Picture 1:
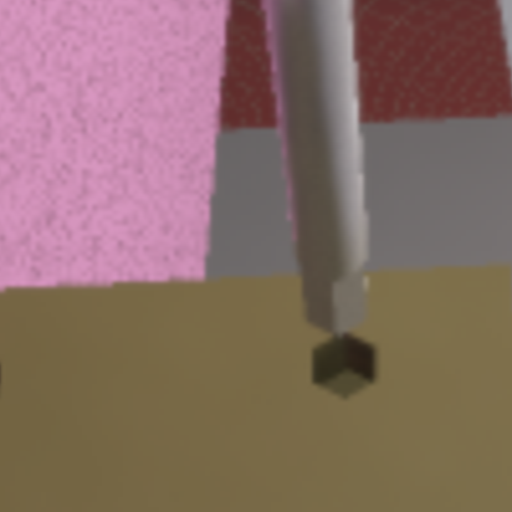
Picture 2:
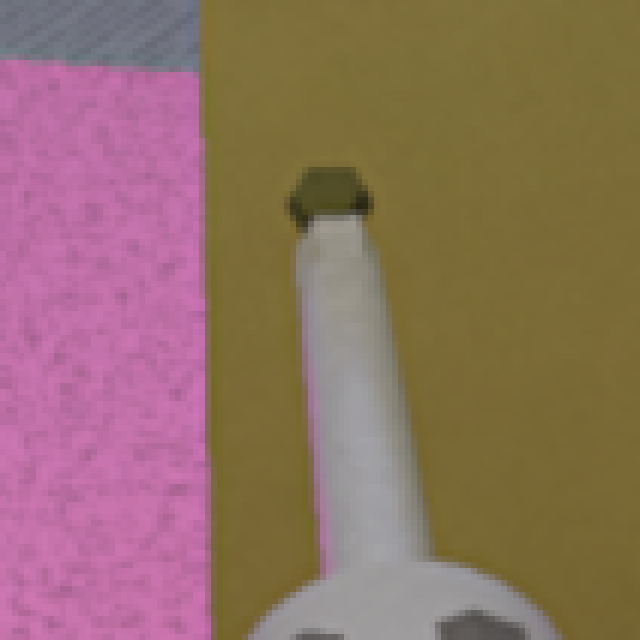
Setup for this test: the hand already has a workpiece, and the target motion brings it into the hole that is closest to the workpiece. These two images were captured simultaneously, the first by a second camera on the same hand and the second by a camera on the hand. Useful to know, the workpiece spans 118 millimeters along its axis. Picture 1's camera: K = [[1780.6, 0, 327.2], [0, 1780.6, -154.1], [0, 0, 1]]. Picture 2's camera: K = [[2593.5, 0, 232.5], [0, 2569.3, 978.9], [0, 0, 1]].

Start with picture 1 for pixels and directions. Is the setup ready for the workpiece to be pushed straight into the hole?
Yes. It's lined up and straight, so push it straight in.
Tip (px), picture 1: (336, 307)
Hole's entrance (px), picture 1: (344, 364)
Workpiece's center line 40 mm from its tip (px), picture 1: (310, 36)
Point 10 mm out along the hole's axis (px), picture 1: (339, 310)
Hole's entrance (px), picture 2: (330, 205)
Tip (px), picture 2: (336, 251)
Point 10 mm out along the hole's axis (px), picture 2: (335, 245)
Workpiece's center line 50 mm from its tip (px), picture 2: (372, 515)
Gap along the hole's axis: 10.6 mm
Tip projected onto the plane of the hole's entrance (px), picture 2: (330, 209)
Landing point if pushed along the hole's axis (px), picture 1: (341, 364)
